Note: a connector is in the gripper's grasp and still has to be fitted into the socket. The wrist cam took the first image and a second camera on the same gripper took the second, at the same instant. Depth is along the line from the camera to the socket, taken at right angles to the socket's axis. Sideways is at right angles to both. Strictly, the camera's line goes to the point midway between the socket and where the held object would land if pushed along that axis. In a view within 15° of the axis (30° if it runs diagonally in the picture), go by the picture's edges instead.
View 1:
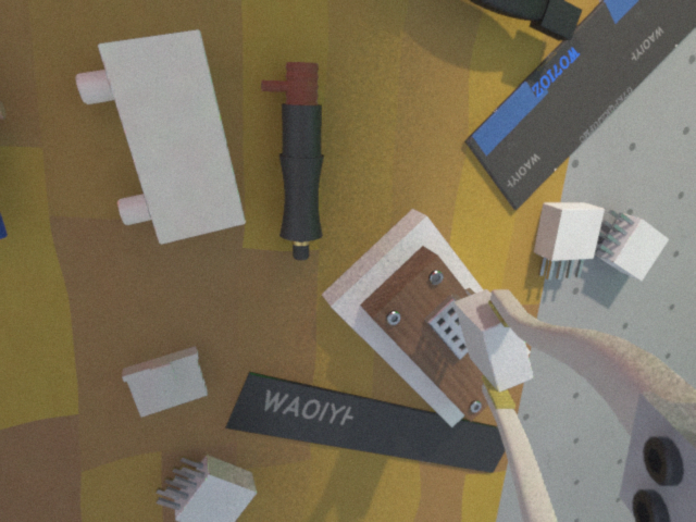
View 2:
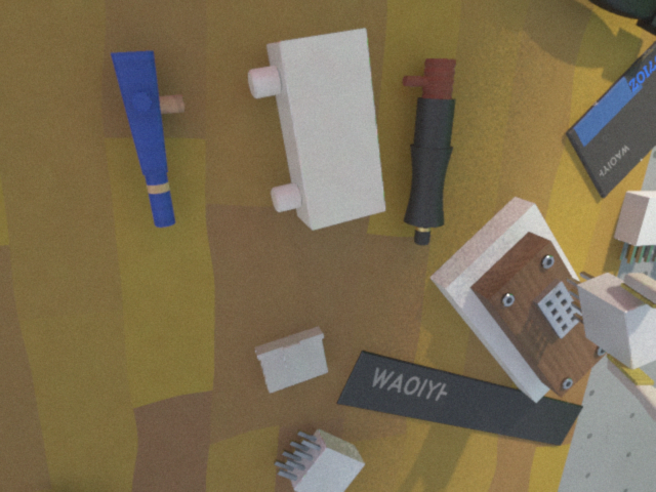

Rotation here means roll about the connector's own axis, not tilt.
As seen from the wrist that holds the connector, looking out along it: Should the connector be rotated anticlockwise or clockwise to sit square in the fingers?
Clockwise
